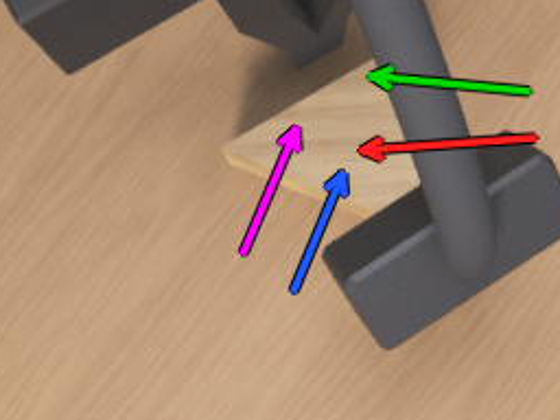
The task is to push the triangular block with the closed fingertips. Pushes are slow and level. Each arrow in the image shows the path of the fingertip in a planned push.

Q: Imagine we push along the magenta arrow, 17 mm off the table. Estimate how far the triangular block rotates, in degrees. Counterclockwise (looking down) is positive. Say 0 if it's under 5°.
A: -39
